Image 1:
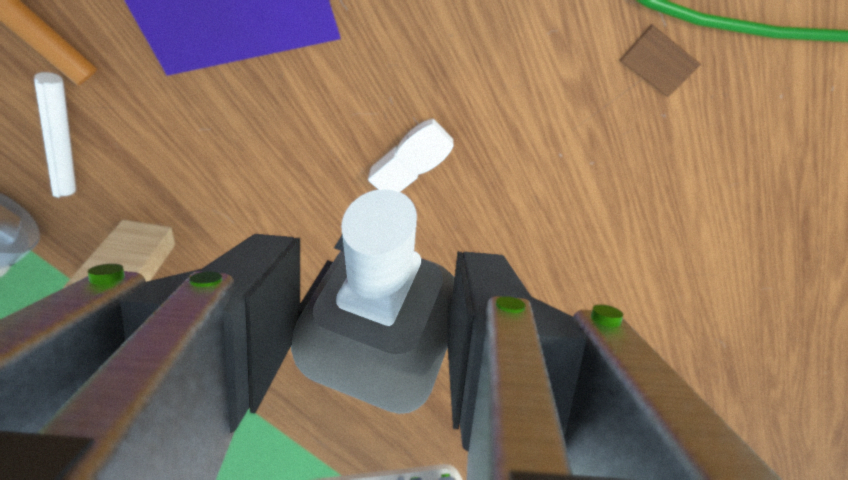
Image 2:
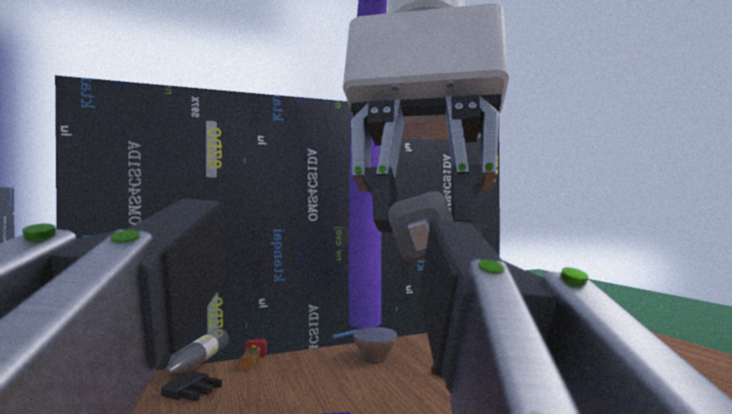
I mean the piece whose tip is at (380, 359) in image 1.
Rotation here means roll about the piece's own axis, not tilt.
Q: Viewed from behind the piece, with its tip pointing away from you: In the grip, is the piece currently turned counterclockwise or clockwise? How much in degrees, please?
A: clockwise, 16.9°
